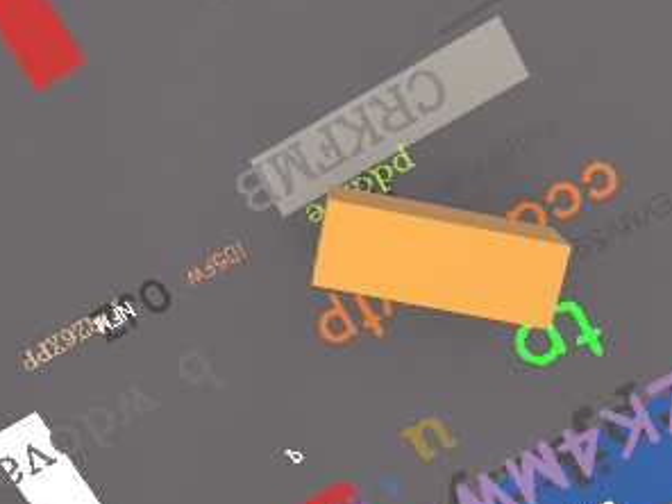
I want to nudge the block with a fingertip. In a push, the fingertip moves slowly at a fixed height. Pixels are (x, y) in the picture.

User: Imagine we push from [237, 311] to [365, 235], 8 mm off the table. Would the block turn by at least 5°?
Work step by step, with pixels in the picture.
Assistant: In the picture, it goes mostly right.
The center of mass is at [436, 255]. Projected to the push's height, it's at [435, 251].
The push's line passes above the center of mass.
Pushing right, above the center of mass, turns it clockwise.
Answer: Yes
